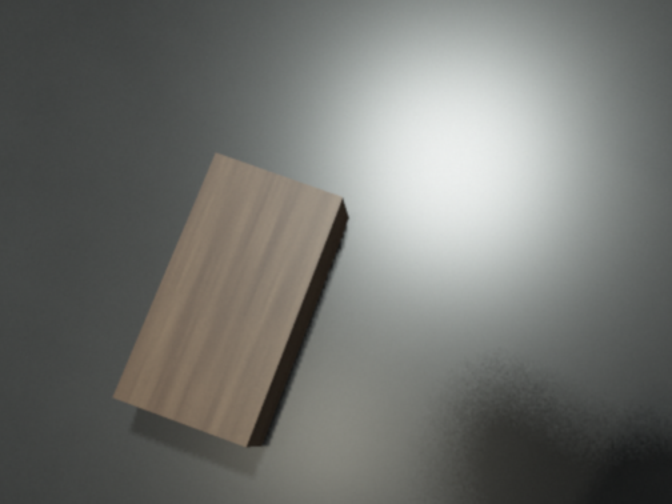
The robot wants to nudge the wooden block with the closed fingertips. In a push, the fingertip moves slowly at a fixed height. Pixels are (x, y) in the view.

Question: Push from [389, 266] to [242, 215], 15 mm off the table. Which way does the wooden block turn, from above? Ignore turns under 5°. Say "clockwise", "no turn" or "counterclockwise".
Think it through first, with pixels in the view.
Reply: In the view, it goes mostly left.
The center of mass is at [238, 301].
The push's line passes above the center of mass.
Pushing left, above the center of mass, turns it counterclockwise.
Answer: counterclockwise
